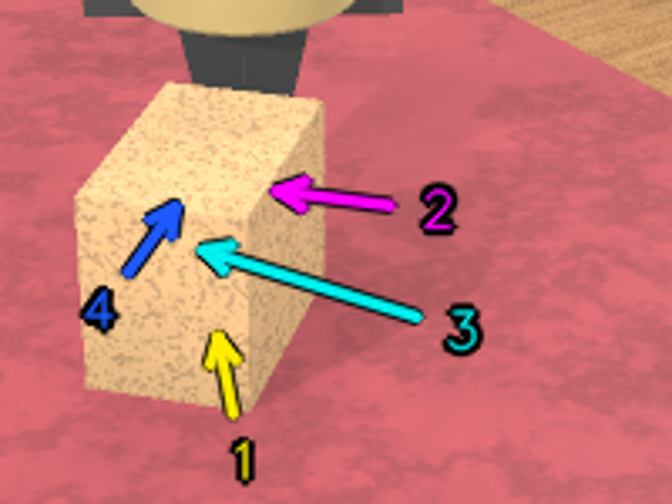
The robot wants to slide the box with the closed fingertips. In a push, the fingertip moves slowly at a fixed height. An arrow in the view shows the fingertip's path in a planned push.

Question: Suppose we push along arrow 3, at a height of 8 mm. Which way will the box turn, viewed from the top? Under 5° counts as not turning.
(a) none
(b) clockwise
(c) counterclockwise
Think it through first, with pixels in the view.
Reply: The push goes from [417, 317] to [202, 250].
In the view, it goes mostly left.
The center of mass is at [207, 241]. Projected to the push's height, it's at [209, 310].
The push's line passes above the center of mass.
Pushing left, above the center of mass, turns it counterclockwise.
Answer: c
